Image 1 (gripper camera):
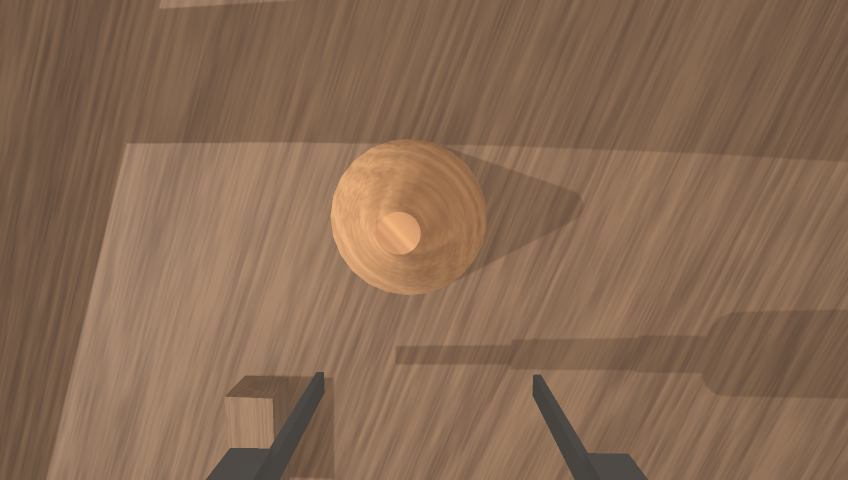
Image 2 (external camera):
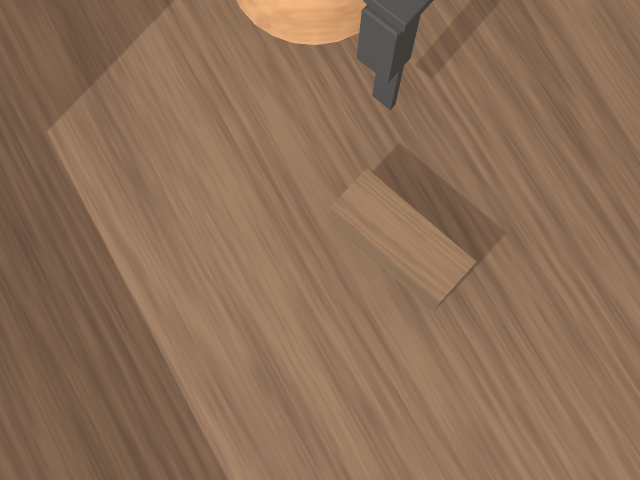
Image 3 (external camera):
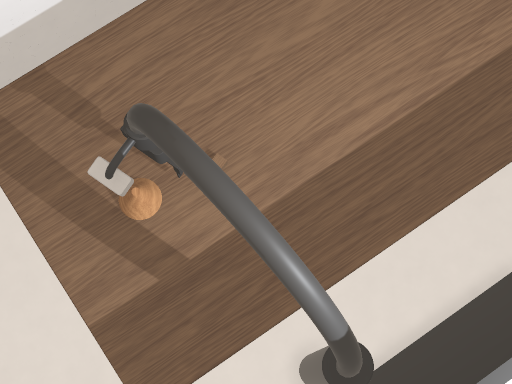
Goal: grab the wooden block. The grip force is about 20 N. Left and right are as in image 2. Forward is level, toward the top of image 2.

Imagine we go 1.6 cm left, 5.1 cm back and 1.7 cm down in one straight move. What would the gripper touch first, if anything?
The wooden block
